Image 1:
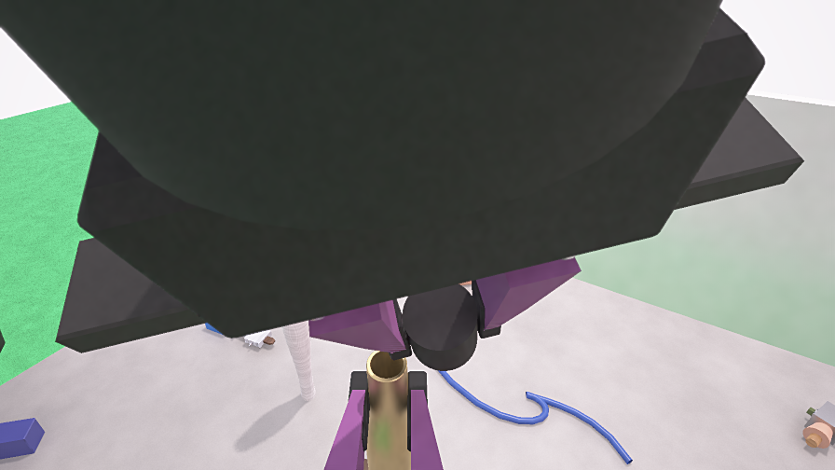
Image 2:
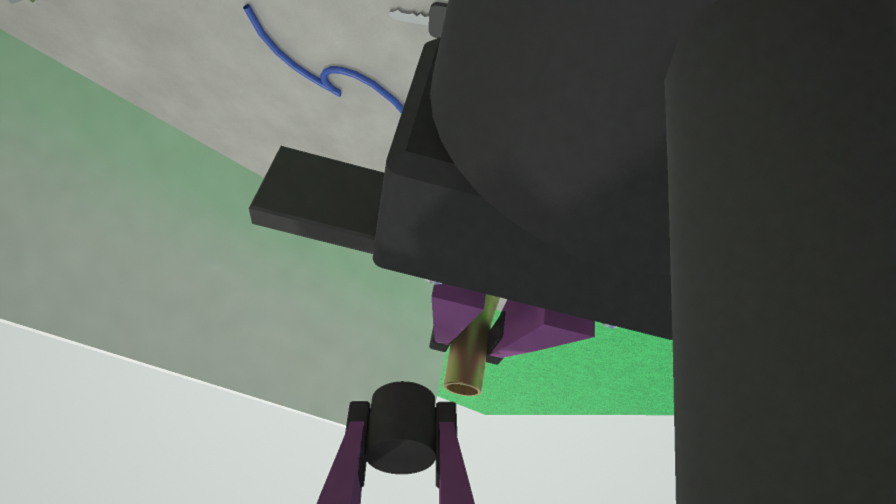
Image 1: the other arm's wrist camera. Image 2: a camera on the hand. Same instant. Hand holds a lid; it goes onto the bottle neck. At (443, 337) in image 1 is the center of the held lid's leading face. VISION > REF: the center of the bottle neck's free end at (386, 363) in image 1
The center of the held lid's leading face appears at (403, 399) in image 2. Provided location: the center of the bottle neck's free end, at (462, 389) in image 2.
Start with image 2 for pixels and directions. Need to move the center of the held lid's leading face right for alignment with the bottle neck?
yes

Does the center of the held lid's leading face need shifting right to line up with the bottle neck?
yes

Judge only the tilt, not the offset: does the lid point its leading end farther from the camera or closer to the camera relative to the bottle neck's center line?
farther

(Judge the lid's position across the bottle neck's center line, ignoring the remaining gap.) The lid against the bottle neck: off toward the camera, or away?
away

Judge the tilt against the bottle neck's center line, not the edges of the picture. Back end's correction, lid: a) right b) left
b

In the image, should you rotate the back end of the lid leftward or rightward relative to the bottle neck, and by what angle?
Leftward, 9°

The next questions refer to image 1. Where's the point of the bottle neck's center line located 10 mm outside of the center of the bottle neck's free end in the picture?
(385, 338)

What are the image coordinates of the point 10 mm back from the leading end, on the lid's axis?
(441, 323)

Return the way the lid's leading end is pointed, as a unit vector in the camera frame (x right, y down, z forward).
[0.12, 0.54, 0.83]

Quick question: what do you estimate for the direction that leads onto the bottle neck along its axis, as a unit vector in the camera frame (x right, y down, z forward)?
[0.00, 0.79, 0.62]

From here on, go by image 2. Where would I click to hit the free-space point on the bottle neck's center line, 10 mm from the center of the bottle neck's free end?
(456, 428)

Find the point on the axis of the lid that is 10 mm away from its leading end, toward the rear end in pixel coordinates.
(401, 434)

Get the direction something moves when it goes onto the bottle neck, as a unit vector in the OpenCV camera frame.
[0.17, -0.82, 0.55]

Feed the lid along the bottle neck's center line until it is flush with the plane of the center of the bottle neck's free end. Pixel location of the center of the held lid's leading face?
(407, 382)

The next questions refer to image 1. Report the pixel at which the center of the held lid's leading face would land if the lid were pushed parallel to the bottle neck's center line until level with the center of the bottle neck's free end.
(442, 349)

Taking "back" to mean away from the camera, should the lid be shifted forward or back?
forward

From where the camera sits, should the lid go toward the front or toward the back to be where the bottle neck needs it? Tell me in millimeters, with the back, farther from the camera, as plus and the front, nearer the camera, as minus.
-4.5 mm
